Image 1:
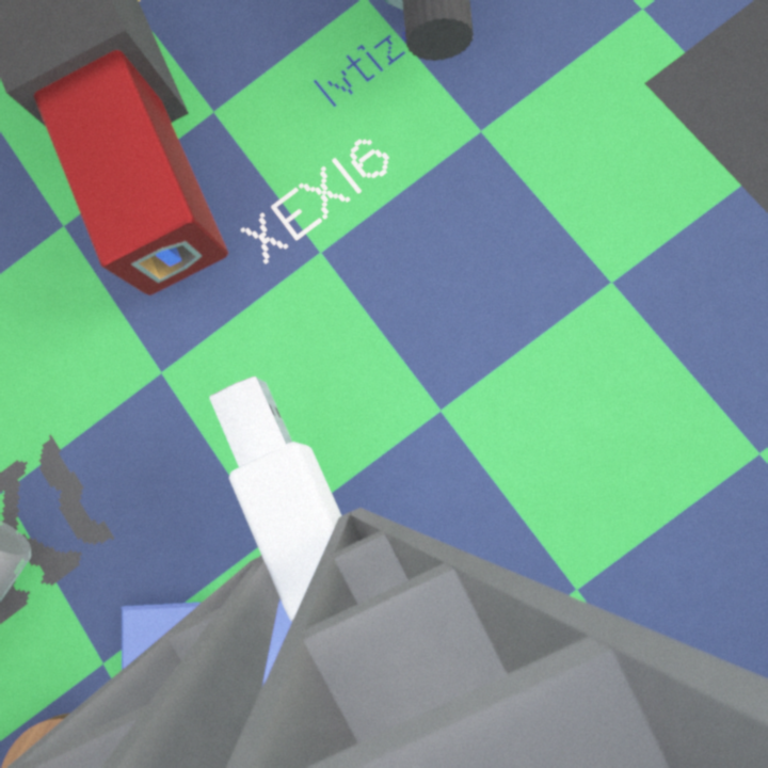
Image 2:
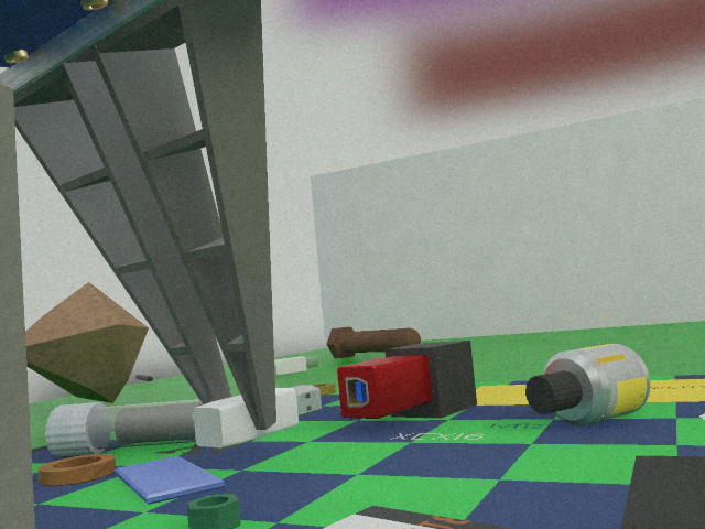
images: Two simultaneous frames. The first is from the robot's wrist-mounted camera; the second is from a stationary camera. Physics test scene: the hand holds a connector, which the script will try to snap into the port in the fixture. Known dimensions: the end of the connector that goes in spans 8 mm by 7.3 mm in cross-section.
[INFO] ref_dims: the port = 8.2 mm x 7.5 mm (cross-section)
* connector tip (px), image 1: [239, 388]
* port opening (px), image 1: [169, 261]
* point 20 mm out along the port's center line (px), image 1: [214, 368]
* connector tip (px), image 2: [311, 398]
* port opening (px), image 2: [357, 392]
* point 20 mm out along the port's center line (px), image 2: [317, 402]
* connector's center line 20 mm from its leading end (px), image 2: [263, 411]
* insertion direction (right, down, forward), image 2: [0.62, 0.01, 0.79]
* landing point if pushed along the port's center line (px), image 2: [363, 385]
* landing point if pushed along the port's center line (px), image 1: [179, 248]

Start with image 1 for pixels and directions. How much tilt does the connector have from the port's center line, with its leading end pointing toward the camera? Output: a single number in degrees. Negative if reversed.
+1

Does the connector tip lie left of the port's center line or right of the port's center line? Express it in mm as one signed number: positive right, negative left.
+2.2

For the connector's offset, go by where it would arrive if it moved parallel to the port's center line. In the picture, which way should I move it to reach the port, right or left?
left

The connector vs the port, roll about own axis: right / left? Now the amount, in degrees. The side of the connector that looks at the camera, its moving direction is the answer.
0 deg

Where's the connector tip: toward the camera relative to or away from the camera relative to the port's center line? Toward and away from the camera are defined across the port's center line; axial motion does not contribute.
toward

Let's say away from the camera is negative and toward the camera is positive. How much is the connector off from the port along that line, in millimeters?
+2.8 mm
